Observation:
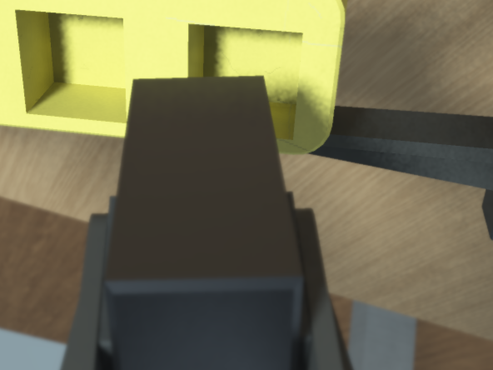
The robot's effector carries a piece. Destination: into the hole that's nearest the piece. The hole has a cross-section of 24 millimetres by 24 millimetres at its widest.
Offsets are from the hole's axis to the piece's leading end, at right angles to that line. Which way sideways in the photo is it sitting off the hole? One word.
left

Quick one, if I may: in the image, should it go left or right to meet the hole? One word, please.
right

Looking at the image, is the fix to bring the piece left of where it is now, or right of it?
The fix is to bring it right.

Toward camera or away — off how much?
1.6 mm away from the camera.

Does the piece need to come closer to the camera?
Yes.

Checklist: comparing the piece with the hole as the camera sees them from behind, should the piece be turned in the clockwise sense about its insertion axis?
Yes

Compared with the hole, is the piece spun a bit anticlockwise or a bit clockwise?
anticlockwise

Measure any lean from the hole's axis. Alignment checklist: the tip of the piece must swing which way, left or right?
right

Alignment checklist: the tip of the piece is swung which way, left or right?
left

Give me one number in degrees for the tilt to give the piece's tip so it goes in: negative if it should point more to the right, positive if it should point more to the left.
-11°
